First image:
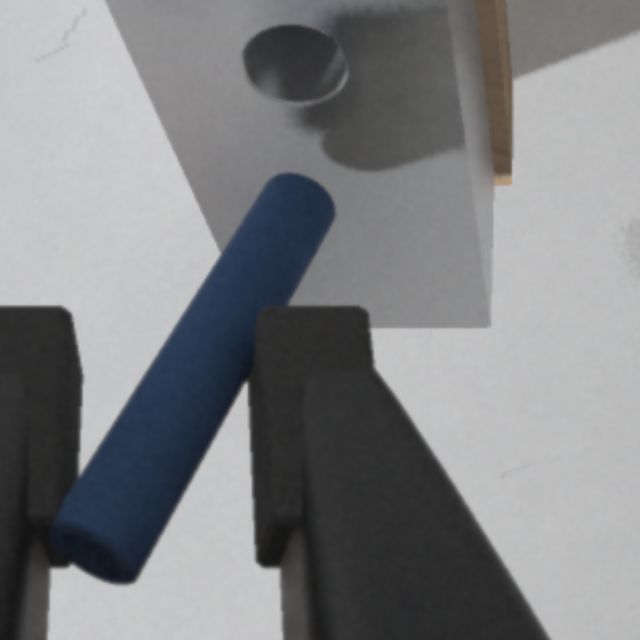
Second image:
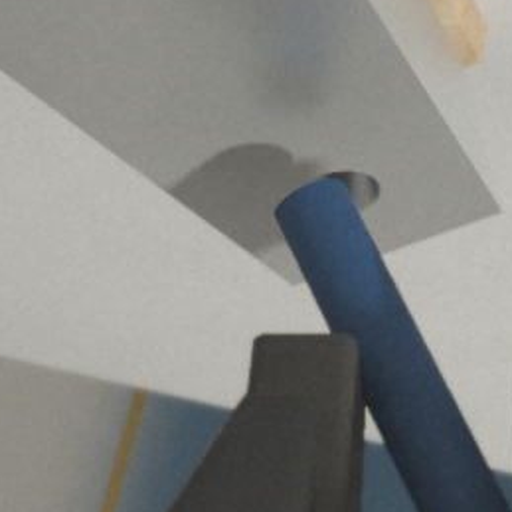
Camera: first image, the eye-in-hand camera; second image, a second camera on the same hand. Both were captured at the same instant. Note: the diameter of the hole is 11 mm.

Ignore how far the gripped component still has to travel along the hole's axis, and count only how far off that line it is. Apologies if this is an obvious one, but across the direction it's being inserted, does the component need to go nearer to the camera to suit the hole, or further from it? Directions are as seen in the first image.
nearer
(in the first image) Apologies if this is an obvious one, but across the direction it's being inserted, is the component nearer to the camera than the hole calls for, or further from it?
further
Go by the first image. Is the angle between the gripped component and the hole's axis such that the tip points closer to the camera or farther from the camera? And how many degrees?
farther, 7 deg
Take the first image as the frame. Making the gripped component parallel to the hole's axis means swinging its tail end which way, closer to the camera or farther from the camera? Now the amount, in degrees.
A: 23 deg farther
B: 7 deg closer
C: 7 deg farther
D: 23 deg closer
C
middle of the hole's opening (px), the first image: [293, 66]
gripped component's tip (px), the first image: [298, 203]
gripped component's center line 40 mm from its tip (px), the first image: [133, 483]
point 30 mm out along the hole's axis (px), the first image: [250, 295]
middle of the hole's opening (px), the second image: [337, 196]
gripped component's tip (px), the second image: [310, 201]
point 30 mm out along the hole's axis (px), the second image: [377, 411]
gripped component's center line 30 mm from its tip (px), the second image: [426, 436]
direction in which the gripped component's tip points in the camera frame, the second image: [-0.45, -0.85, 0.26]
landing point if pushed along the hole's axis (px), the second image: [300, 143]
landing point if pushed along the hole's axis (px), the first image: [307, 152]
